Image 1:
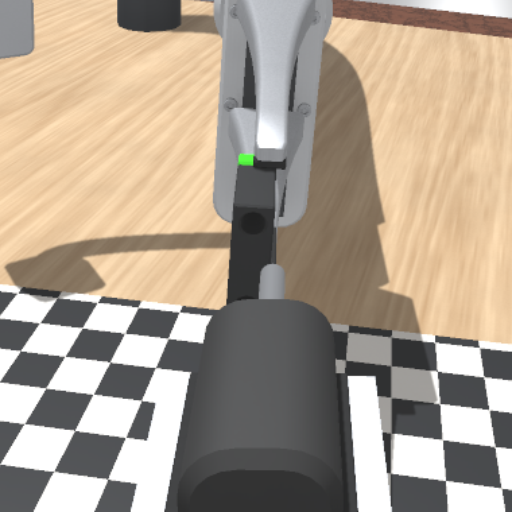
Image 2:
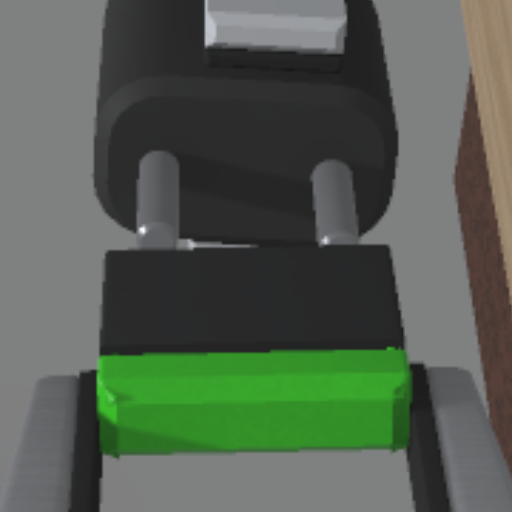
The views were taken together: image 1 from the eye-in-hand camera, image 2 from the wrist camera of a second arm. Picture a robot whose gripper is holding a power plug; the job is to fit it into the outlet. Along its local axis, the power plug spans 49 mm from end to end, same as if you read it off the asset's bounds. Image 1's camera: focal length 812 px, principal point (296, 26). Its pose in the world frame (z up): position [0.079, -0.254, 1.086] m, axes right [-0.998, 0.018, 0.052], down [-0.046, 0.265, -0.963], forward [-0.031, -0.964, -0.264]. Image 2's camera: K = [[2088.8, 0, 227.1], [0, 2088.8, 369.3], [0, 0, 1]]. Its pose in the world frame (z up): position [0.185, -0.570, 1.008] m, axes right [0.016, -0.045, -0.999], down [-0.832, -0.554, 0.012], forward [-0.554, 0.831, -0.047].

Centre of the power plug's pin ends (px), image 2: (248, 246)
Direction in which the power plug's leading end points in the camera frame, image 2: [0.01, 0.57, -0.82]
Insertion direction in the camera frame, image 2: [0.02, 0.55, -0.83]
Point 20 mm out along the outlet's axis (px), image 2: (242, 182)
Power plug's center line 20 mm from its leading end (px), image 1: (269, 398)
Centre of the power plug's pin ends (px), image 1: (273, 318)
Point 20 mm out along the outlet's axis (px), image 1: (245, 332)
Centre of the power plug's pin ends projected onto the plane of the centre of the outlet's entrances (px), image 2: (252, 324)
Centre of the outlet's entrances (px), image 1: (249, 266)
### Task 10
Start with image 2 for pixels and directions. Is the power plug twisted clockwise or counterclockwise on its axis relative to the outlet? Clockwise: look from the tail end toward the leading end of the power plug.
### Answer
Counterclockwise
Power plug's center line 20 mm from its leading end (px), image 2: (244, 153)
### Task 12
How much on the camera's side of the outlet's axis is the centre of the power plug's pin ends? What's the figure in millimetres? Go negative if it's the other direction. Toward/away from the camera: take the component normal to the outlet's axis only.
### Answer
-5
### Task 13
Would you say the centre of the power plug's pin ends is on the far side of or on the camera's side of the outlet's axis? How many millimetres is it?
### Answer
5 mm to the far side
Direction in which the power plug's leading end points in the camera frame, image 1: [0.01, -0.29, 0.96]
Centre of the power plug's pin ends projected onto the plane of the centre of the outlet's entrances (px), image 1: (274, 270)
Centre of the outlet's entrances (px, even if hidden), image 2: (247, 281)
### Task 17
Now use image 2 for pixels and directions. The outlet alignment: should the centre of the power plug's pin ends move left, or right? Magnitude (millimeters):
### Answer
0 mm
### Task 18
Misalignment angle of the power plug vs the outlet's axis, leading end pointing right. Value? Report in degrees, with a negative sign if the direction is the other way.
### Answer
0
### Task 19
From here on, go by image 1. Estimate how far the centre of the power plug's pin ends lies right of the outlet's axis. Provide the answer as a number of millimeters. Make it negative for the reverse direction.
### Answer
5
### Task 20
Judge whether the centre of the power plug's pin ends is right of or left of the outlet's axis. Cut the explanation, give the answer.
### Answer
Right
